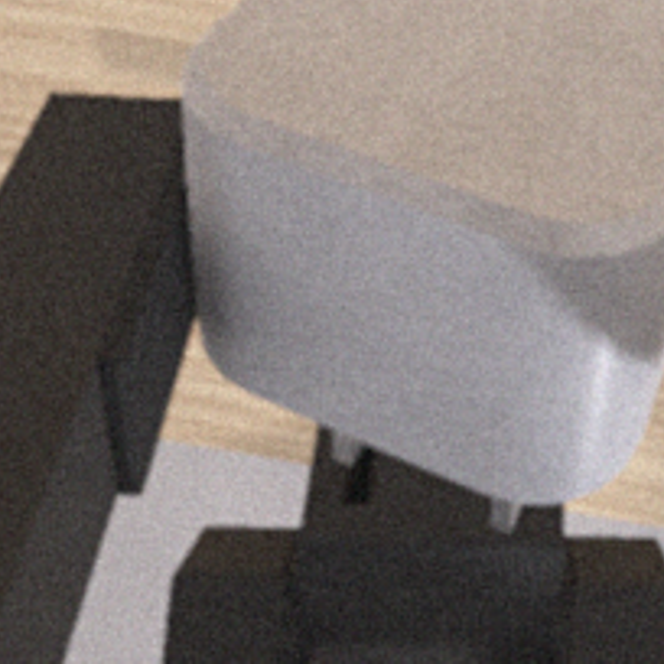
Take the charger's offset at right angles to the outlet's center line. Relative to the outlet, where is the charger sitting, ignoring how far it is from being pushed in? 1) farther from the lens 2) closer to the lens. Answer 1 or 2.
2

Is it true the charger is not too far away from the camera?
Yes

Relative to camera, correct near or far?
Far

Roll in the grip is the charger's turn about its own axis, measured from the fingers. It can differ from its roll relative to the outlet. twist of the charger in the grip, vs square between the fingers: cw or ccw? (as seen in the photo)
cw

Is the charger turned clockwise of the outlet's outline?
Yes.
